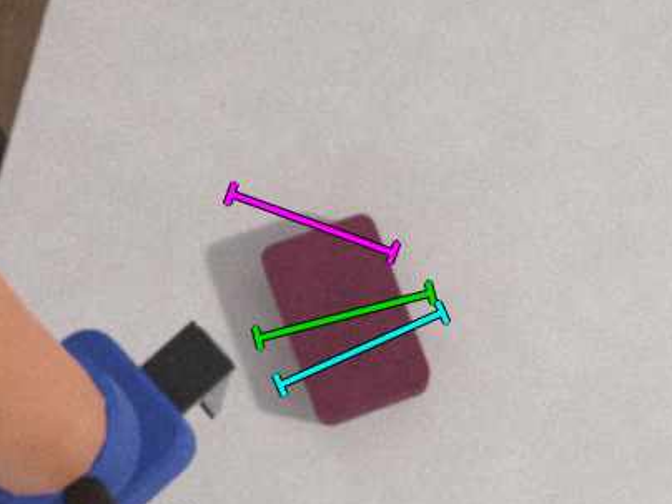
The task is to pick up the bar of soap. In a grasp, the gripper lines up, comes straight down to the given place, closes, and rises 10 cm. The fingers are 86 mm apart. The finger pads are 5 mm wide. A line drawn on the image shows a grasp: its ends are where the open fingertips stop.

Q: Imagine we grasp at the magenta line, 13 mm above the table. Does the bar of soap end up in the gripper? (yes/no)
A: no
